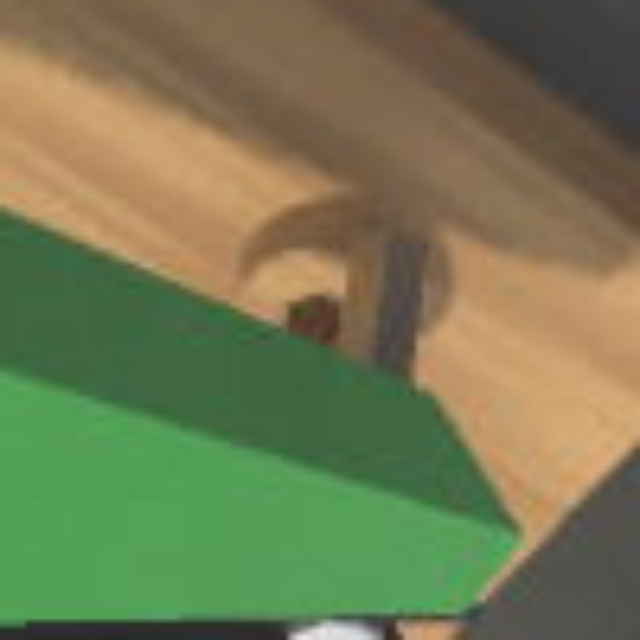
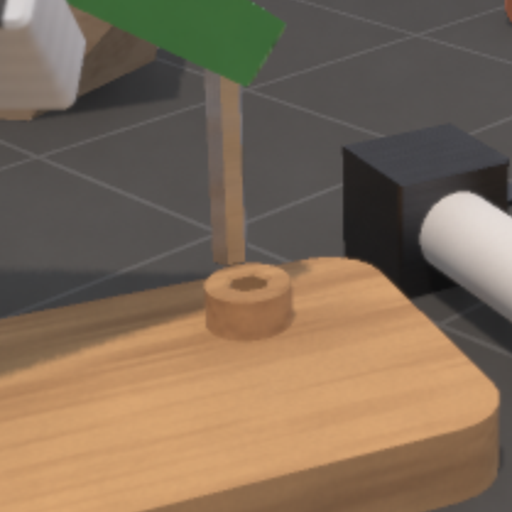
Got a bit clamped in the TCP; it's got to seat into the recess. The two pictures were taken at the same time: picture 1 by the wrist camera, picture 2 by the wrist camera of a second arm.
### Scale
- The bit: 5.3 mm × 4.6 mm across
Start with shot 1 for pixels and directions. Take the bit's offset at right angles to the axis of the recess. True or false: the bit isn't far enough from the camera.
True
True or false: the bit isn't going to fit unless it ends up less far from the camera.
False
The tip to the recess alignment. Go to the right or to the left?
Left
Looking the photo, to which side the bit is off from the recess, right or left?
Right
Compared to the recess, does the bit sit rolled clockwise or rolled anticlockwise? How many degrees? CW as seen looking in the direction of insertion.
Anticlockwise, 4.6°
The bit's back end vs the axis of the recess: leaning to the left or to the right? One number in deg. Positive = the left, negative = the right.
-0.4
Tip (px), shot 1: (391, 256)
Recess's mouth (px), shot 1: (325, 333)
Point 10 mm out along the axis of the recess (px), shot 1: (309, 417)
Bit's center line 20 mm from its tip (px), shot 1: (366, 425)
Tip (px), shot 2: (230, 259)
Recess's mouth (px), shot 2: (248, 280)
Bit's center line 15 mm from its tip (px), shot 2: (226, 163)
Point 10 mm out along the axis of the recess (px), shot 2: (246, 216)
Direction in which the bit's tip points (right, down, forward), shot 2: [-0.03, 0.95, 0.31]
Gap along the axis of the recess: 0.2 mm
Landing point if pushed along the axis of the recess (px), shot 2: (230, 260)
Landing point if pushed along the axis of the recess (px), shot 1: (392, 255)
